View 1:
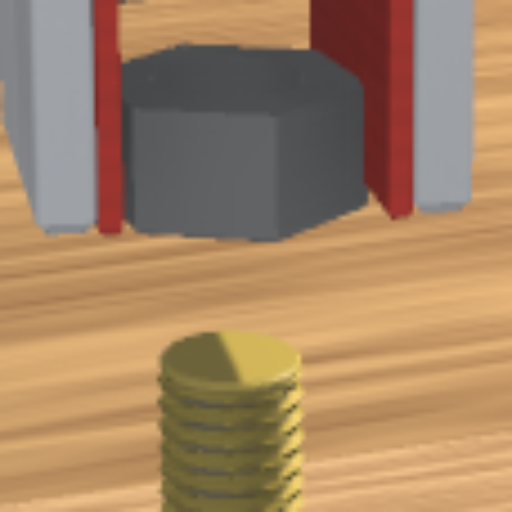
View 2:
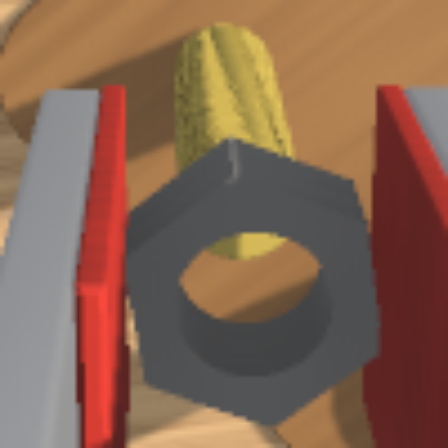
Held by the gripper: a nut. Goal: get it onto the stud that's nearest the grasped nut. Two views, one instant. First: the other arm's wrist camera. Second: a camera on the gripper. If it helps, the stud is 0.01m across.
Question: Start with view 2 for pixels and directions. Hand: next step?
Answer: It's lined up and straight, so guide it straight on.
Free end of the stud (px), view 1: (230, 355)
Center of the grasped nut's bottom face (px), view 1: (228, 200)
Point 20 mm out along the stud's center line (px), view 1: (227, 71)
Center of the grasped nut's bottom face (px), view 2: (247, 256)
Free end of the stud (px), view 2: (240, 203)
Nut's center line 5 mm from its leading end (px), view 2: (251, 284)
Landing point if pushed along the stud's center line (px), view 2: (240, 202)
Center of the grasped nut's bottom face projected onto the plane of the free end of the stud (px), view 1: (230, 355)
